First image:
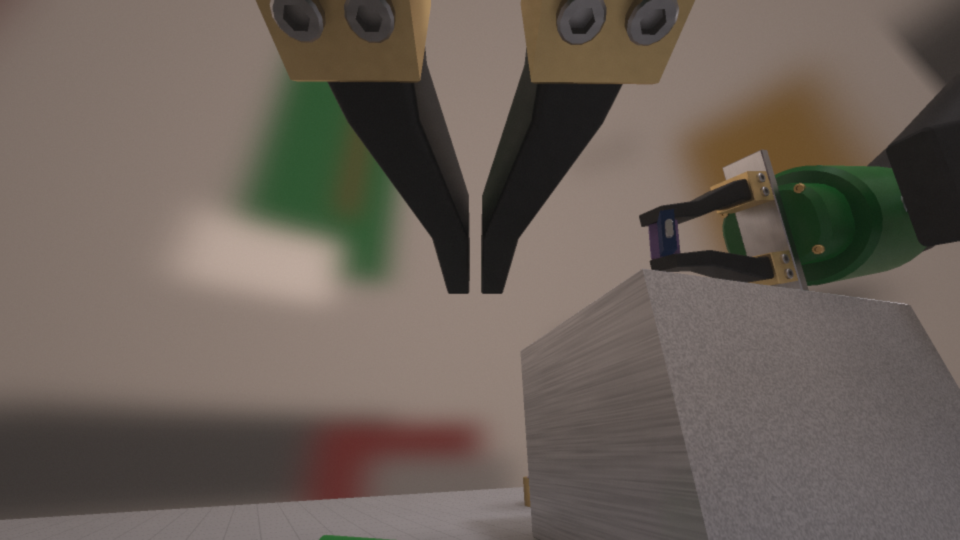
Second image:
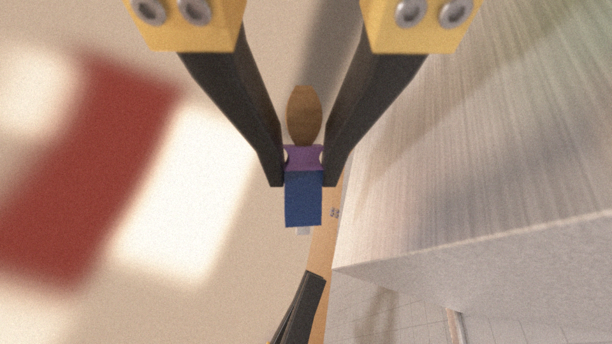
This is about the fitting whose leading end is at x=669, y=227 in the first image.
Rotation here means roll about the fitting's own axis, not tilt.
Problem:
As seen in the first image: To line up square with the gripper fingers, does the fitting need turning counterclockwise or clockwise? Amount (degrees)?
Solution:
7.7° counterclockwise

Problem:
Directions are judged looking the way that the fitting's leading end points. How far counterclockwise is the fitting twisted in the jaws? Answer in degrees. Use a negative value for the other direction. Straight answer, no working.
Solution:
+7.7
